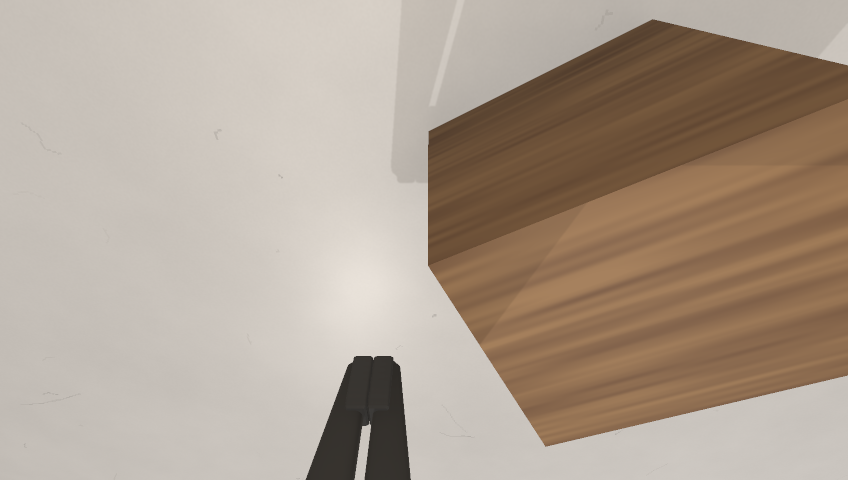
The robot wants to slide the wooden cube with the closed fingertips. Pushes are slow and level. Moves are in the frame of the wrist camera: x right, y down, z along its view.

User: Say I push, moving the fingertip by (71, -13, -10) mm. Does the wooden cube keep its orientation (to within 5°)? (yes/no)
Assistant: no
